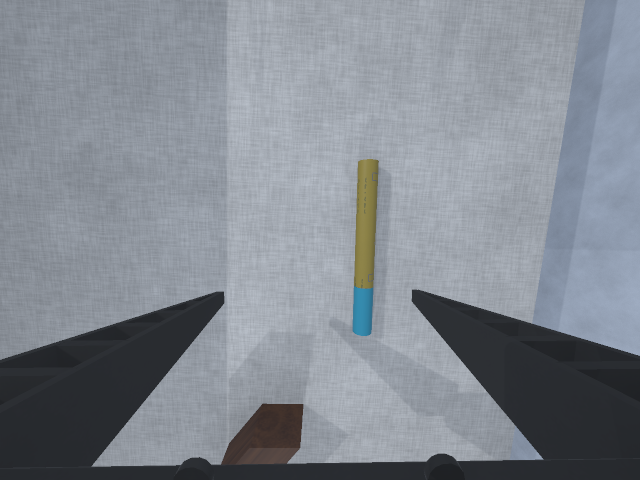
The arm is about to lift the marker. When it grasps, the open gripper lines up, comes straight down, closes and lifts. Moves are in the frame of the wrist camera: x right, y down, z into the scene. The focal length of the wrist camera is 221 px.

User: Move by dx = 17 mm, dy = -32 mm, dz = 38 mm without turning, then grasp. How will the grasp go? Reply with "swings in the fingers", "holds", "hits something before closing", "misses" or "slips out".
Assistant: misses
